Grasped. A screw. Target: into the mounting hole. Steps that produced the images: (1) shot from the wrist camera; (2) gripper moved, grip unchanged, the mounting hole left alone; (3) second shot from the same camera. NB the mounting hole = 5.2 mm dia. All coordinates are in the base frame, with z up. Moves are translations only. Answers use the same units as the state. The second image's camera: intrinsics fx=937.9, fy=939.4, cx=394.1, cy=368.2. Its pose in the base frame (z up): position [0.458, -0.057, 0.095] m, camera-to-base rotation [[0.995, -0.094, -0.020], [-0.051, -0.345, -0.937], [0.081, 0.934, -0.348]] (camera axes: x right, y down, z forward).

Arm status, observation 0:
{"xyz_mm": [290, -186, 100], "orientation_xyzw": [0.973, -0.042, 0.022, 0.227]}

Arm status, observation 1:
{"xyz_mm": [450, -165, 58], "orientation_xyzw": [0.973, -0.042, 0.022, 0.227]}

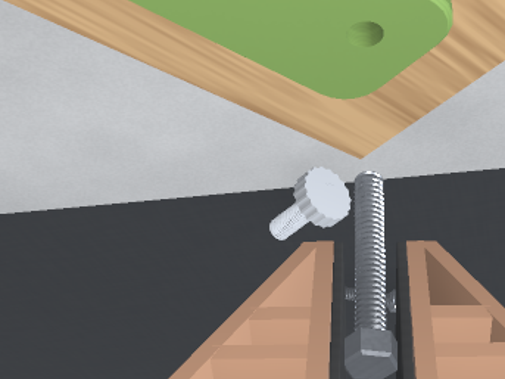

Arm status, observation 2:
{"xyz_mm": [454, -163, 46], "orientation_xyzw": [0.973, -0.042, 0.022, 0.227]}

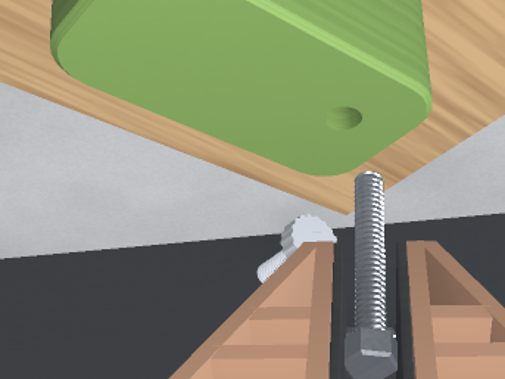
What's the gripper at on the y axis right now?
-163 mm
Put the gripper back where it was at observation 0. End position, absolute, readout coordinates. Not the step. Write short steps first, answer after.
Now at [454, -163, 46]
Move by [-164, -23, 54]
x: 454 - 164 = 290
y: -163 - 23 = -186
z: 46 + 54 = 100
=> [290, -186, 100]
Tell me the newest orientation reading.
[0.973, -0.042, 0.022, 0.227]
